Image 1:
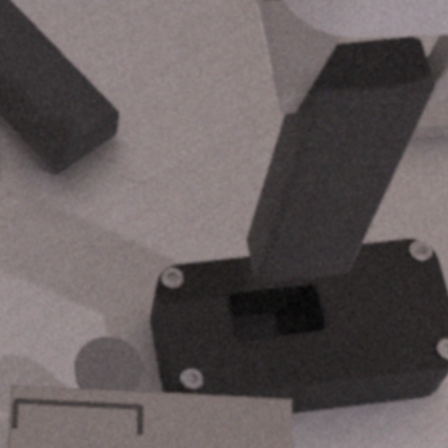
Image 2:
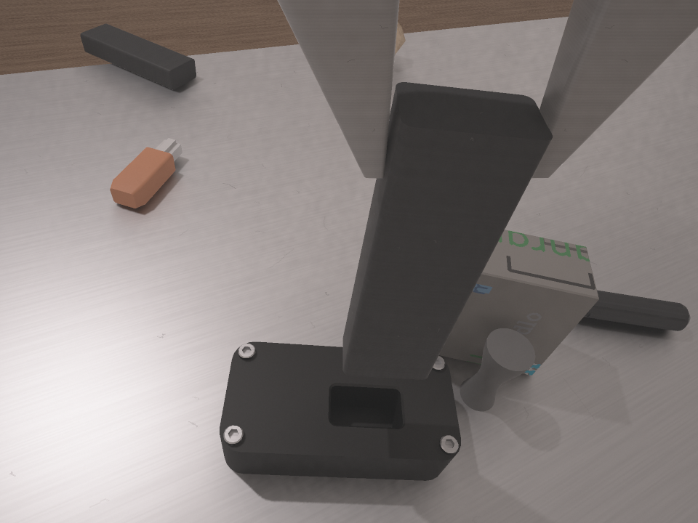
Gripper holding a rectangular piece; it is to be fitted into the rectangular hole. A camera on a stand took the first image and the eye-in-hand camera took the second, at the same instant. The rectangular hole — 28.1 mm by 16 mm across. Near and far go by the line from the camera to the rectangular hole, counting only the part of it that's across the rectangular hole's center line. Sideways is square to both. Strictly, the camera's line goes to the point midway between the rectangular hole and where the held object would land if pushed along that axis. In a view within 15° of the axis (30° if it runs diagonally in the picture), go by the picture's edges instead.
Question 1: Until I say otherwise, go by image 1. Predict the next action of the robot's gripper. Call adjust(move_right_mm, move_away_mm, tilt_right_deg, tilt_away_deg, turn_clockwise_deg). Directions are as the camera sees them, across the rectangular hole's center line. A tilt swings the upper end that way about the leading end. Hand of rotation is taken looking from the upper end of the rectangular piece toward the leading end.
adjust(0.1, 0.1, 0, 0, 0)
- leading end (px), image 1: x=298, y=253
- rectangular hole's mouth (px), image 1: x=276, y=310
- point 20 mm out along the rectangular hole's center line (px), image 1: x=287, y=281
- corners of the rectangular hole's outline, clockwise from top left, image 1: x=227, y=292, x=315, y=282, x=327, y=328, x=237, y=339
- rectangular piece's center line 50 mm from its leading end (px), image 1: x=333, y=161
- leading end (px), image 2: x=384, y=355
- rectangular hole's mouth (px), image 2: x=366, y=405
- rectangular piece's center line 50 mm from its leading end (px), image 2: x=420, y=254
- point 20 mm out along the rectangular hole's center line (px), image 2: x=375, y=381
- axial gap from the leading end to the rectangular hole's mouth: 38 mm
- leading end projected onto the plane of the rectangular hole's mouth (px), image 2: x=366, y=405
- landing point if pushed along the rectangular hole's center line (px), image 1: x=276, y=310
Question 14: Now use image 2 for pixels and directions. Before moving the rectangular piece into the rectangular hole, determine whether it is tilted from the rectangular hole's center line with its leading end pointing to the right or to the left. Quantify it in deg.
0 deg
